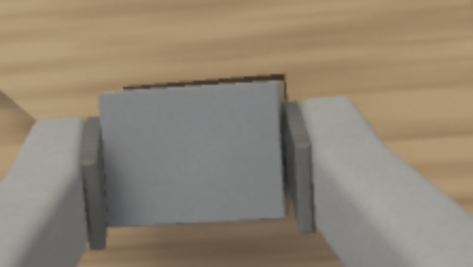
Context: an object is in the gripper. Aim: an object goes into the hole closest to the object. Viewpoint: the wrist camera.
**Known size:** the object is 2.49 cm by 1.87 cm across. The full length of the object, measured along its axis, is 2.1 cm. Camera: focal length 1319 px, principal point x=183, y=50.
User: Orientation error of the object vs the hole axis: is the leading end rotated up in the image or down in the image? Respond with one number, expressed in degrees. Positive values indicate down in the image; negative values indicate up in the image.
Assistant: +6.4

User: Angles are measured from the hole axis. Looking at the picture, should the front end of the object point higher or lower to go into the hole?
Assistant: higher

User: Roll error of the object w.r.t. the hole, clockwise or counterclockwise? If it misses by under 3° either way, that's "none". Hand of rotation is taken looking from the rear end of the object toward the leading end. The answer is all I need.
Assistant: none

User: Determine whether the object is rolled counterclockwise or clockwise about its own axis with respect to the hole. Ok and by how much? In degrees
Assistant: Clockwise, 1.1°

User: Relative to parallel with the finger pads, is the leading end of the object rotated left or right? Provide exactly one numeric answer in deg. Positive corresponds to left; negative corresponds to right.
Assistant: -6.5
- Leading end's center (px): x=206, y=145
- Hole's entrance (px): x=209, y=141
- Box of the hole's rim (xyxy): [122, 73, 296, 207]
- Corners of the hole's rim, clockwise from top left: x=122, y=86, x=284, y=73, x=296, y=195, x=135, y=207
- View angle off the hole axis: 11.6°
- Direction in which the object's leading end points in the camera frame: [0.12, 0.01, 0.99]

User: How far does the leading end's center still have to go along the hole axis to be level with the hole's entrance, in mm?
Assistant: Can't tell exactly from nearly end-on: roughly 0 to 21 mm. A side view would settle it.
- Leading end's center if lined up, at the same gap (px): x=206, y=145
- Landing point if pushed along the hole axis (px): x=209, y=141
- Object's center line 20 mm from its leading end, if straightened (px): x=191, y=171
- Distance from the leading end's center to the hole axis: 0 mm
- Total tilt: 6.4°
